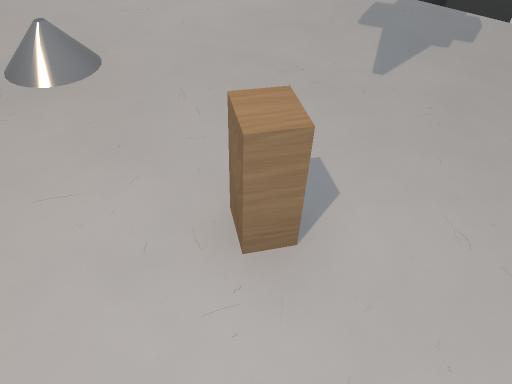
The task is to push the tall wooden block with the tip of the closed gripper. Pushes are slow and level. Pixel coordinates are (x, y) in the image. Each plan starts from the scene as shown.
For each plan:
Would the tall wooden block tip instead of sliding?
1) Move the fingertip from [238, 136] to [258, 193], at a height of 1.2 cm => No.
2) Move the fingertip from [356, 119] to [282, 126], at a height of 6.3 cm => Yes.
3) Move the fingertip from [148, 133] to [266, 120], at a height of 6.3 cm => Yes.
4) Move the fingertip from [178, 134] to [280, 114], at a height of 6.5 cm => Yes.
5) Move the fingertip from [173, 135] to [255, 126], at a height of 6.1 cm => Yes.
